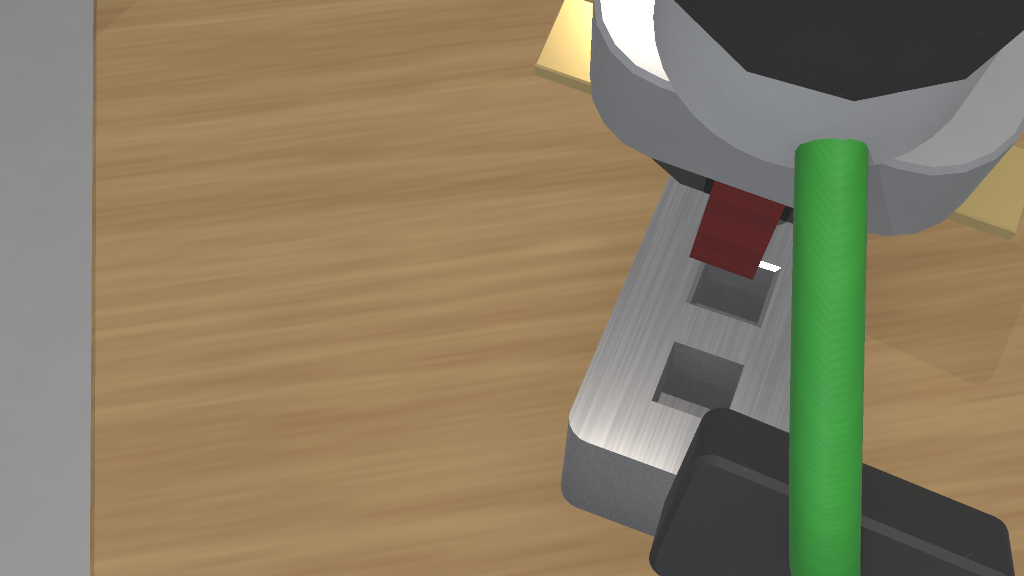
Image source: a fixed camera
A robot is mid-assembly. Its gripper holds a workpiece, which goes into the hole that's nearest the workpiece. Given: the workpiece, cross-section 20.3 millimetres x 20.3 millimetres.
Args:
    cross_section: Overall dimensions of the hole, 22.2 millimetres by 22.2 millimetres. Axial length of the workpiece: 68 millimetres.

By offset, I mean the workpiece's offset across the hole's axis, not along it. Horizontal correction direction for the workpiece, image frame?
right

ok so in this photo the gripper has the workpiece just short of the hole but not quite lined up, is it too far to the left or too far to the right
too far to the left

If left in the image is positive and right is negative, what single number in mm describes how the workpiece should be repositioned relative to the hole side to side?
-4.8 mm

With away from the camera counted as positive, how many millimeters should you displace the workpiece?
2.2 mm

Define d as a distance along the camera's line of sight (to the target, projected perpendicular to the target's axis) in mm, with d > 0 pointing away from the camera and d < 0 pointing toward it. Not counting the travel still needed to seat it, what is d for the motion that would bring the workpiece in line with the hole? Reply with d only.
2.2

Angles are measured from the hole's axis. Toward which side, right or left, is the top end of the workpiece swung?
right

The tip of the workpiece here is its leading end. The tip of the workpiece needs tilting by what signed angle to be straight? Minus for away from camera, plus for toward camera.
+5.7°

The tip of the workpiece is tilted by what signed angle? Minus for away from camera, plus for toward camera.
-5.7°

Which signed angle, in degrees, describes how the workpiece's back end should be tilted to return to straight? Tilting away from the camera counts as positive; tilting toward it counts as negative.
+5.7°
